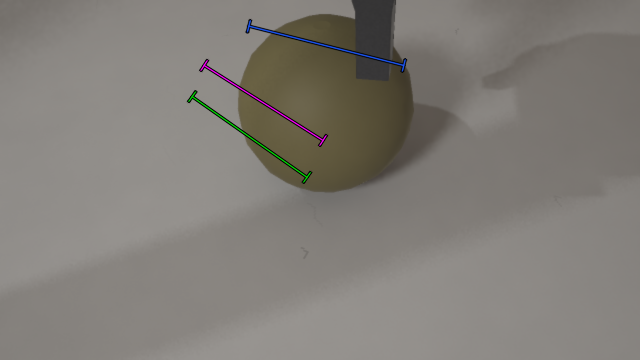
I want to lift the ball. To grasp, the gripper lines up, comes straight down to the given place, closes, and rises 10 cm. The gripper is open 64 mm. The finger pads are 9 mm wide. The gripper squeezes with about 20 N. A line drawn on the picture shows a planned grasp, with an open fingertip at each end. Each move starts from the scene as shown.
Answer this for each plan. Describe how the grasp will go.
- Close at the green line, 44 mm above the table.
The fingers miss it, and close on air.
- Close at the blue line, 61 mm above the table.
It slips out of the fingers as they lift.
